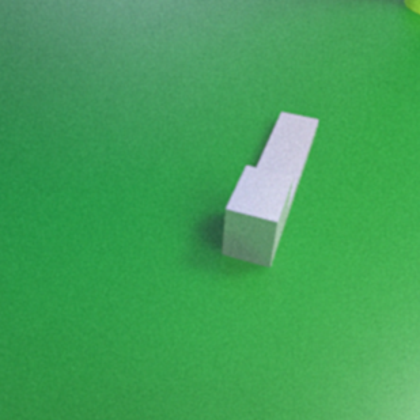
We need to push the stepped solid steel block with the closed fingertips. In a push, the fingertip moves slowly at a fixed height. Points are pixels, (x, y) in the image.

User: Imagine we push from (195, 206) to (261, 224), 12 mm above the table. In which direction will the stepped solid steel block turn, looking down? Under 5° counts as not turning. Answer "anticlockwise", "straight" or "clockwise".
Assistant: anticlockwise
